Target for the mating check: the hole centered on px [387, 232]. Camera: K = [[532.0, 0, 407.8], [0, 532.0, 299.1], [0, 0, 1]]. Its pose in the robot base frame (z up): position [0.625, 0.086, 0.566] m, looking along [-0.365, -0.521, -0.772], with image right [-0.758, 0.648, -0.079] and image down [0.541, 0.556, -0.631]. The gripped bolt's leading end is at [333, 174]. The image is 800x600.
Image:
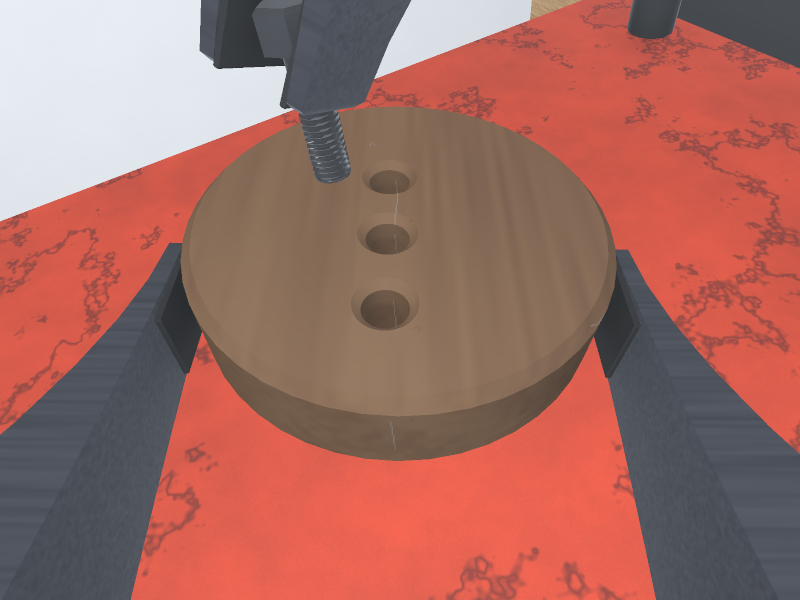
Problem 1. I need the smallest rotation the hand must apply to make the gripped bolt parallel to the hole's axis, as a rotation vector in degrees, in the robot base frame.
[-12, -1, -1]
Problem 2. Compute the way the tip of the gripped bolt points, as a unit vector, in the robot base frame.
[0.06, 0.15, -0.99]
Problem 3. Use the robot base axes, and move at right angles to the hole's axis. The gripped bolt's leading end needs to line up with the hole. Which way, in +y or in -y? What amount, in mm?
+y, 10.1 mm
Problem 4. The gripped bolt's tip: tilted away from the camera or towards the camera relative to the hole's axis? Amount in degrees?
towards, 9°
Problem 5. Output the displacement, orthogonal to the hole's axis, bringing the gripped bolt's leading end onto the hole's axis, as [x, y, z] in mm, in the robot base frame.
[-2.7, 10.1, -0.8]
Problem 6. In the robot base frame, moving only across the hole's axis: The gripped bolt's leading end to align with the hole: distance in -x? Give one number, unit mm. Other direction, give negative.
2.7
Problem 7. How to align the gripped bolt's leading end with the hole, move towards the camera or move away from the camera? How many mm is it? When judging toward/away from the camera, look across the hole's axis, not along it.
towards, 6.7 mm
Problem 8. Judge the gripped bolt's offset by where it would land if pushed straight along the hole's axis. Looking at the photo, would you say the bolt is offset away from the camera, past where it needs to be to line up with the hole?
Yes
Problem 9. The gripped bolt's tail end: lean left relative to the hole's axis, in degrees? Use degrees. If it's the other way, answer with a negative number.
8
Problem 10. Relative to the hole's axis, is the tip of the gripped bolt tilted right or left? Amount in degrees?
right, 8°
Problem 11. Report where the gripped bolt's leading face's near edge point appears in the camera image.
[333, 183]
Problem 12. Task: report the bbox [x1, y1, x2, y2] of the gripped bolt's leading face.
[315, 165, 351, 183]
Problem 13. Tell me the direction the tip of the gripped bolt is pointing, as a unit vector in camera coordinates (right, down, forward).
[0.13, 0.74, 0.66]
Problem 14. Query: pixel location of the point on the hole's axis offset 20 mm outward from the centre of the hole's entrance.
[386, 123]
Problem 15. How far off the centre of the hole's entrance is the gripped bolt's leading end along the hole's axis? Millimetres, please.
6.9 mm
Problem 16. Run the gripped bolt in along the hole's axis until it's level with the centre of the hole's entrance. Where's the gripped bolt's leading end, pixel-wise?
[337, 208]
